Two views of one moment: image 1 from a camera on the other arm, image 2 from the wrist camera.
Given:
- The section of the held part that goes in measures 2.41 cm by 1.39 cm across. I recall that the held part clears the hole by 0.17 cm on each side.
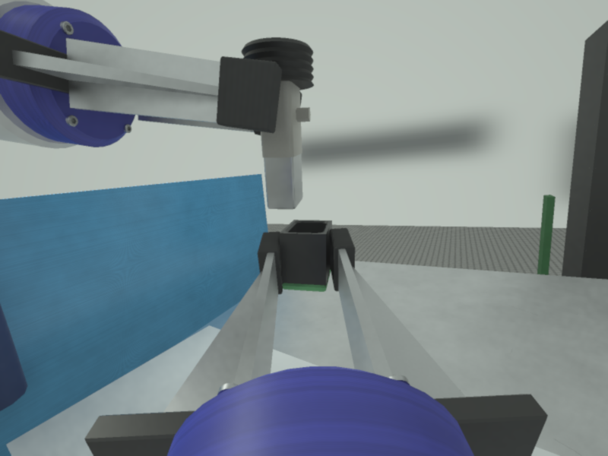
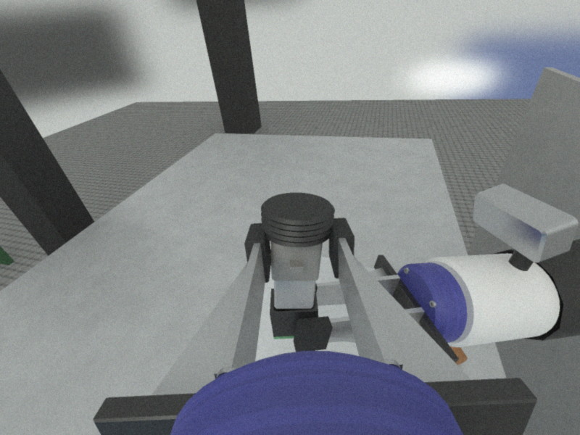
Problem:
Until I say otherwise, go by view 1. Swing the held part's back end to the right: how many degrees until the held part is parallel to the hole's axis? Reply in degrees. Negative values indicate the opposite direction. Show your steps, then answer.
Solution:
Tip at (286, 203)
50 mm back along its center line: (280, 97)
If it were straight, that would be at (283, 99)
The difference has a component of 2.0 px to the left
At about 2.14 px/mm, that's 2.0 / 2.14 = 0.9 mm
Its back end leans asin(0.9 / 50) = 1° that way, so its tip points to the right
Answer: 1

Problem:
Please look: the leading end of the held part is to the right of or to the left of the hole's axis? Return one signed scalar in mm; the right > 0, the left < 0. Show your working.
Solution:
Tip at (286, 203), hole at (308, 226)
Gap along the axis ≈ 11.8 mm
Pushed straight in, it lands at (286, 225)
Its miss has a component of 21.1 px to the left
Scale that way ≈ 1.92 px/mm
Offset = 21.1 / 1.92 = 11.0 mm
Answer: -11.0

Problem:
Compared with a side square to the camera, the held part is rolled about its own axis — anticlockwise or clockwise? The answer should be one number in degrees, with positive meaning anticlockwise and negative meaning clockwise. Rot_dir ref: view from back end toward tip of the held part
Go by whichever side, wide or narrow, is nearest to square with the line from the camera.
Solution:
-13

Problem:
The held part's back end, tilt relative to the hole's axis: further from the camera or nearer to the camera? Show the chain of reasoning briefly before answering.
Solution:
Tip at (286, 203)
50 mm back along its center line: (280, 97)
If it were straight, that would be at (283, 99)
The difference has a component of 2.2 px nearer to the camera
At about 0.47 px/mm, that's 2.2 / 0.47 = 4.7 mm
Its back end leans asin(4.7 / 50) = 5° that way, so its tip points further from the camera
Answer: Nearer
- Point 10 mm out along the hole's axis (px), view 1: (307, 207)
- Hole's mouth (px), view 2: (293, 299)
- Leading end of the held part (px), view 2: (293, 300)
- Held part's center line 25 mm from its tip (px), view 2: (294, 270)
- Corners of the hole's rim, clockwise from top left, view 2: (274, 290), (312, 288), (314, 308), (273, 310)
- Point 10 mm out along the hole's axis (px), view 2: (292, 289)
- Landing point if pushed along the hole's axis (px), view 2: (294, 312)
